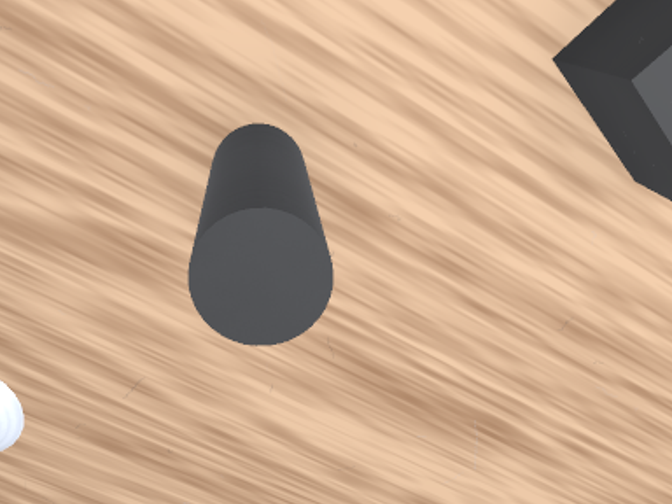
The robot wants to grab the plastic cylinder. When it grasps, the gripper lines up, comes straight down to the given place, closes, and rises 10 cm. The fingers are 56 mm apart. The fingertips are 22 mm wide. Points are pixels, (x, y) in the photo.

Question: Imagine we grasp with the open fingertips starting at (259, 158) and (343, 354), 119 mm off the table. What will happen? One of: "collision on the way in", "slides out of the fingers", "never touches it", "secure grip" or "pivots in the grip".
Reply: never touches it
